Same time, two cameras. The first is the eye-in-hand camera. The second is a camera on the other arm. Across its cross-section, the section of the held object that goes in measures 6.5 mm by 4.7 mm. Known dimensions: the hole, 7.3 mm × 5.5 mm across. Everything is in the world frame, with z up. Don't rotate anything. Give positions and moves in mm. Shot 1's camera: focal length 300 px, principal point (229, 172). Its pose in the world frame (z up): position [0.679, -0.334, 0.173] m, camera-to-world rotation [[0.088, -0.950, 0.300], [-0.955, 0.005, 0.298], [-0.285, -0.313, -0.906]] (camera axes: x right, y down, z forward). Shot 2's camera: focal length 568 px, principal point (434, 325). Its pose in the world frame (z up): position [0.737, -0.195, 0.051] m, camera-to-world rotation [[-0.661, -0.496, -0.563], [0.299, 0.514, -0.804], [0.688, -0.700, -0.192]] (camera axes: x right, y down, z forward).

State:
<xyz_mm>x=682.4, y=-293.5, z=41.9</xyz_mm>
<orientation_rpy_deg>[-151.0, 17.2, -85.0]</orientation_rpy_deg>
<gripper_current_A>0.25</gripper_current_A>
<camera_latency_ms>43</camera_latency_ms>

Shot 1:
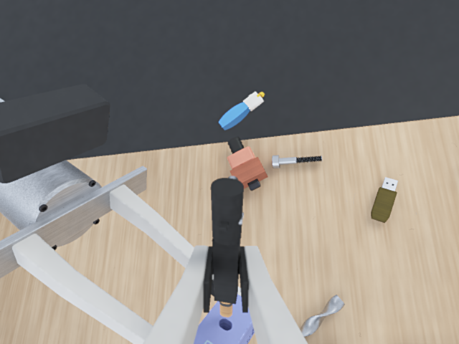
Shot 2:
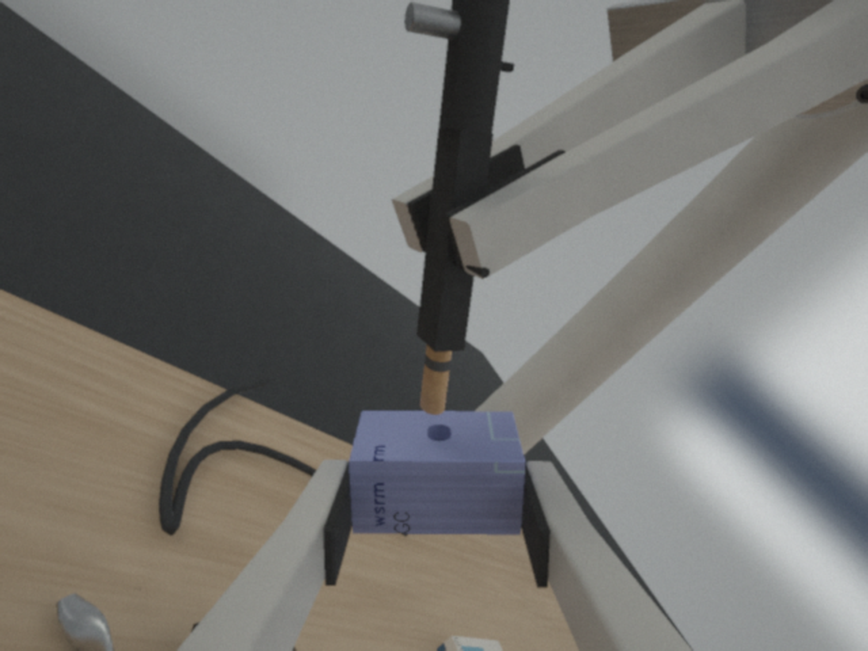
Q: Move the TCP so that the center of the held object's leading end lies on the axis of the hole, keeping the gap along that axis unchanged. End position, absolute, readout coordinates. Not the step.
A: x=680.9, y=-294.0, z=43.1
